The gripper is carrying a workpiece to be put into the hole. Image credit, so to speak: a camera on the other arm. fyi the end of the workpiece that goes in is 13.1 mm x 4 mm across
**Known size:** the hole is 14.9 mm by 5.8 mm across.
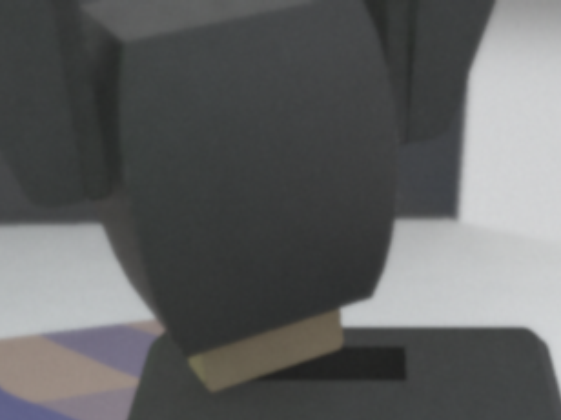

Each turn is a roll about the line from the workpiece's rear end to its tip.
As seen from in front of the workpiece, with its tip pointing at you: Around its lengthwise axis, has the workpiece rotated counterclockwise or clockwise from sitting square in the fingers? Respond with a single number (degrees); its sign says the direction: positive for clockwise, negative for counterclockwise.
3
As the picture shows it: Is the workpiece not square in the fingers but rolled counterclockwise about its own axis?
yes
